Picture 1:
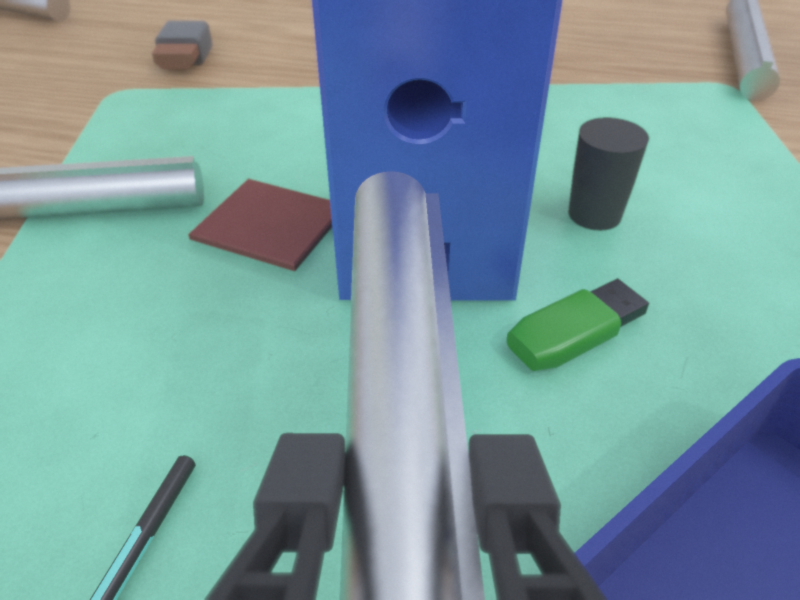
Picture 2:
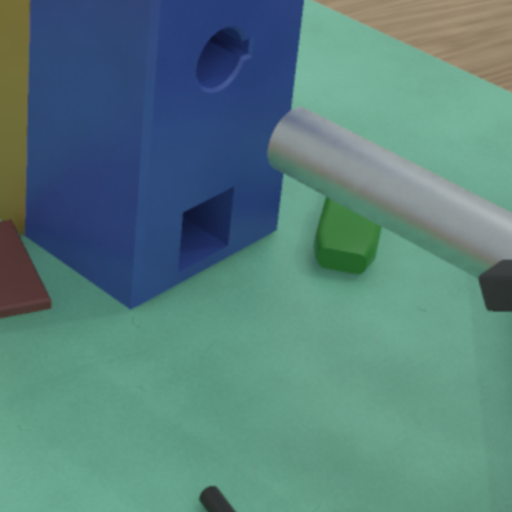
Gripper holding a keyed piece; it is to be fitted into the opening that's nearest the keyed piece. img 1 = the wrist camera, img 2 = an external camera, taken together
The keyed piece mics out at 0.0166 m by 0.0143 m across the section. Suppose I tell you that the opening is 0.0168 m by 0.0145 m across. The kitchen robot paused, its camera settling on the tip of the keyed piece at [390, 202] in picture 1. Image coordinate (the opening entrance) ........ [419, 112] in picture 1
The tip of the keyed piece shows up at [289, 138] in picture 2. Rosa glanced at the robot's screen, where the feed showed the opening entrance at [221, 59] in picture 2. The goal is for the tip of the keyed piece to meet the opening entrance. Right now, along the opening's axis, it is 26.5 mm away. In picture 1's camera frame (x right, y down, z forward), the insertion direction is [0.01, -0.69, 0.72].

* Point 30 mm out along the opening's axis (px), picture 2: [323, 114]
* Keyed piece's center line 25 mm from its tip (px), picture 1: [392, 286]
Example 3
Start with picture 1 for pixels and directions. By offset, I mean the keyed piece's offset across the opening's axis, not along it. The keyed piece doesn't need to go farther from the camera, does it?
No, it doesn't.
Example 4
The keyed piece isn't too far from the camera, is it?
Yes, it is.
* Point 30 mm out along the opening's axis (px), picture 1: [421, 189]
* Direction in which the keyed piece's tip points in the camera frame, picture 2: [-0.76, -0.38, 0.53]
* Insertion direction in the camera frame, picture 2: [-0.74, -0.39, 0.55]
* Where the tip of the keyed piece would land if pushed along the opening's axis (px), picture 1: [393, 133]
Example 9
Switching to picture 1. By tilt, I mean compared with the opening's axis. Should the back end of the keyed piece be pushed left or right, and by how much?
Left, 2°
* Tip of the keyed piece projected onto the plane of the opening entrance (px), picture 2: [201, 88]
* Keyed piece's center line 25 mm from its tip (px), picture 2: [384, 187]
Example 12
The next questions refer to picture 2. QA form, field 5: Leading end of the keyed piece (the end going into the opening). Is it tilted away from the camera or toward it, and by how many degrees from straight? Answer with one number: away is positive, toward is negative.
-2°
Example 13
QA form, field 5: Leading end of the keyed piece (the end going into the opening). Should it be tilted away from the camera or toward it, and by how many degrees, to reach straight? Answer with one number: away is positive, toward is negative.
2°
